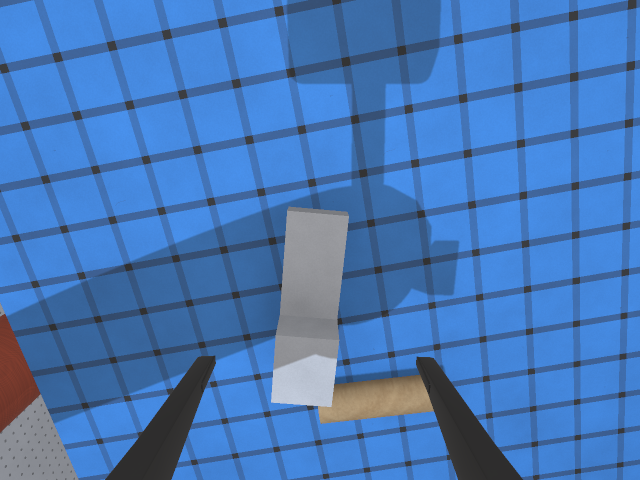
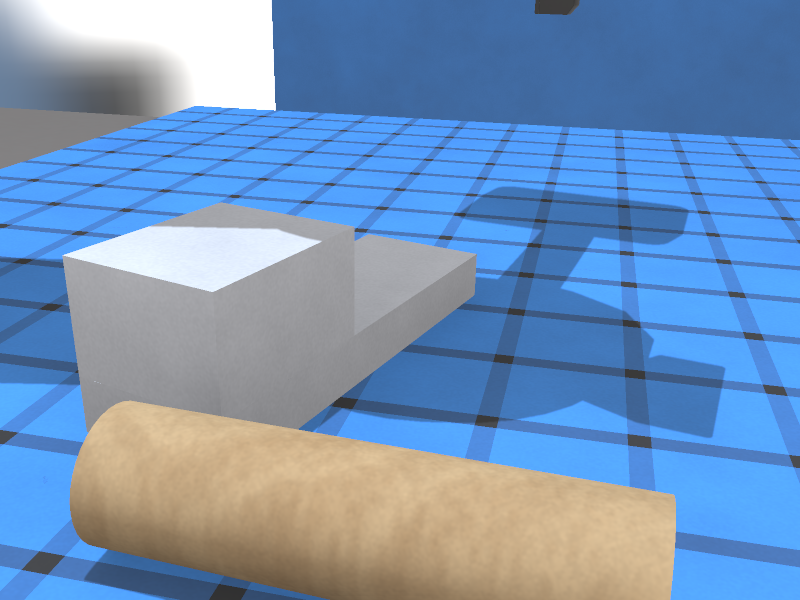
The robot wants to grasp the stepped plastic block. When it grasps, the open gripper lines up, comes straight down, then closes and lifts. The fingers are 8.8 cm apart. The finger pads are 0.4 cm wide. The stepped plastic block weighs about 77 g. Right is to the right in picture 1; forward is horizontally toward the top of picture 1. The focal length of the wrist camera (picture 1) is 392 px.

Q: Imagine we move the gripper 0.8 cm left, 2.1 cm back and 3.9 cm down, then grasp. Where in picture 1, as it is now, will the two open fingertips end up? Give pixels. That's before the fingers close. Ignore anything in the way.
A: [221, 352] and [381, 353]

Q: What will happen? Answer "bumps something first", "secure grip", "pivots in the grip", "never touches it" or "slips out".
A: never touches it

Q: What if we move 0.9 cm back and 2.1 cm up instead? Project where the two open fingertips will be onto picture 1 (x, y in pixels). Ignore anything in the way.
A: [204, 410] and [427, 411]

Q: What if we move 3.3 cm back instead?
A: [220, 421] and [411, 422]
